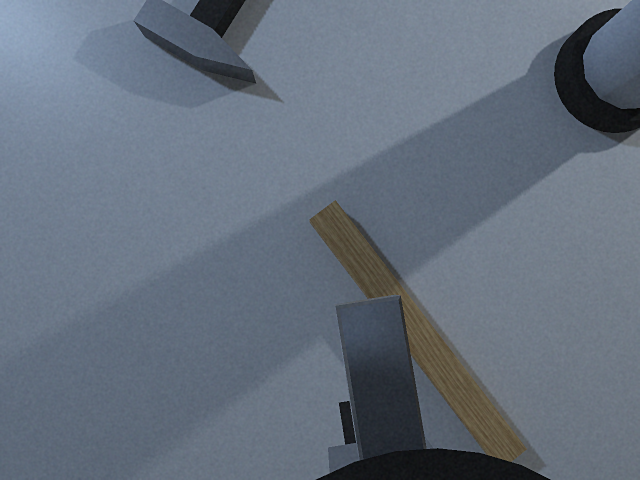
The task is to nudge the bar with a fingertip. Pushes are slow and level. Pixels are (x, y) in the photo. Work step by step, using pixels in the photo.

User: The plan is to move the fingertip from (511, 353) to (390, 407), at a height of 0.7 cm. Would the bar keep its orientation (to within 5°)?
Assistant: Center of mass: (413, 330)
Looking along the push, its line passes 4.3 cm left of the center of mass.
Pushing on the left turns it clockwise.
Answer: No
